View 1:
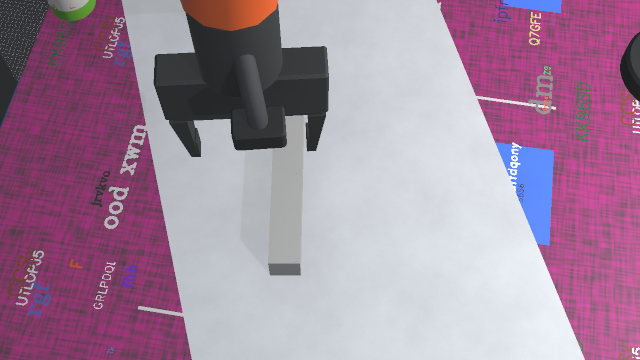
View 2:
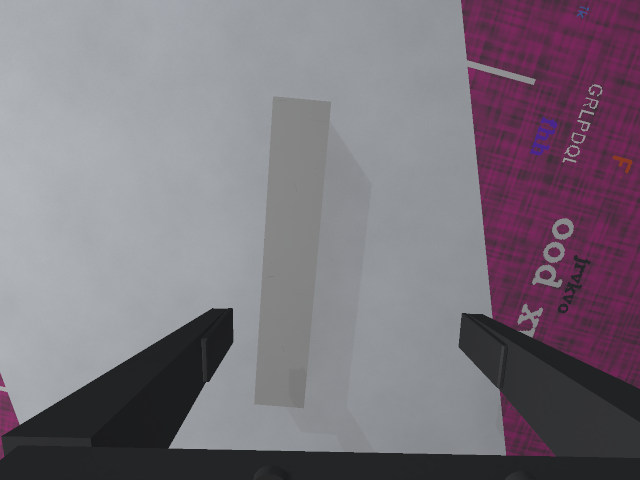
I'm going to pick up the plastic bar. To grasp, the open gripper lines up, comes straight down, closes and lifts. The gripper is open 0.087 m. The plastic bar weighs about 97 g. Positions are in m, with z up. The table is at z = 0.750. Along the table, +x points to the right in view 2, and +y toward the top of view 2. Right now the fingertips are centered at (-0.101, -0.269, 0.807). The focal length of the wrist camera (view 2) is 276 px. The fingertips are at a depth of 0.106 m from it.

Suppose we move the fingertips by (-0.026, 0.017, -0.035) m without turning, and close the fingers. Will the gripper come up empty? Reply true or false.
false

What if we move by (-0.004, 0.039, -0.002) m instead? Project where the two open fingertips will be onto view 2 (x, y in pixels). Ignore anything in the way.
(220, 224) and (454, 229)

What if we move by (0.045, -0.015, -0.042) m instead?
(341, 316) and (502, 319)
